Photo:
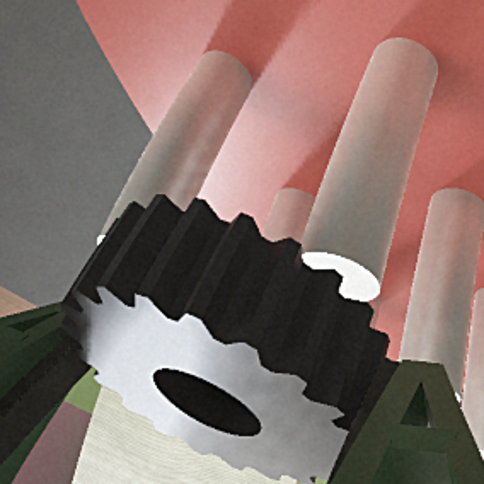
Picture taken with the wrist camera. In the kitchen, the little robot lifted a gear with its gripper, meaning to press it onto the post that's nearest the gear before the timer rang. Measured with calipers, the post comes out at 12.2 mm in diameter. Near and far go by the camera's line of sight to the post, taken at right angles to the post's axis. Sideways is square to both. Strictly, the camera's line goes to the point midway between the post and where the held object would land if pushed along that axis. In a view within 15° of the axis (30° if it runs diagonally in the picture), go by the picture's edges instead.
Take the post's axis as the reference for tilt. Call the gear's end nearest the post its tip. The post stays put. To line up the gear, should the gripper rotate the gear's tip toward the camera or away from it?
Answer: Rotate the tip 7° toward the camera.

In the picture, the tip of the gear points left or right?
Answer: right

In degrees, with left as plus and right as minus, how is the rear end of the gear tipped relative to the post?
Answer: +5°

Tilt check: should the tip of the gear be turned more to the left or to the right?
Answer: left

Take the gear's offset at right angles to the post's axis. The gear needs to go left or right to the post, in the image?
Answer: Right

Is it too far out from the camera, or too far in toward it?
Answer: Too far in toward the camera, 4 mm.

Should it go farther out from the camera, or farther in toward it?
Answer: Farther out from the camera, 4 mm.
